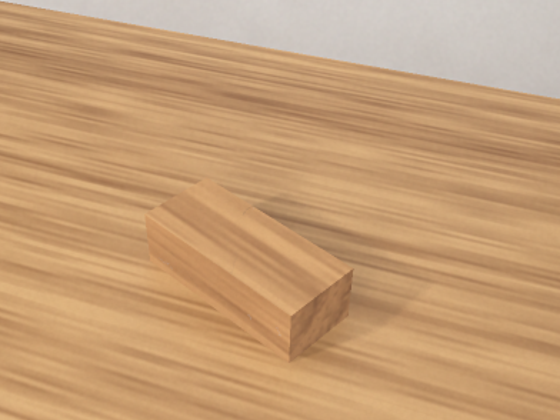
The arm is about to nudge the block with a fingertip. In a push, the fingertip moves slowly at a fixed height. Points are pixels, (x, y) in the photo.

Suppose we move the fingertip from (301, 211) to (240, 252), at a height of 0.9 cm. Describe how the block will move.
It slides, and turns counterclockwise by about 30° (seen from above).
